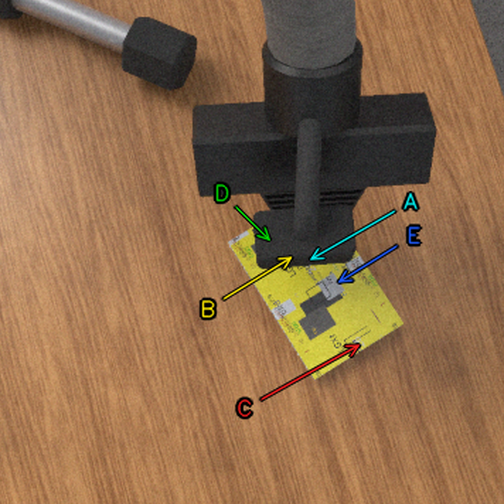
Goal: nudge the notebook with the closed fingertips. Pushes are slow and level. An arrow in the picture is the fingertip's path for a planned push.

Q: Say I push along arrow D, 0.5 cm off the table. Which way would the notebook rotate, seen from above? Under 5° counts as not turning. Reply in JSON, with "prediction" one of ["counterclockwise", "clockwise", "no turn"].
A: {"prediction": "no turn"}
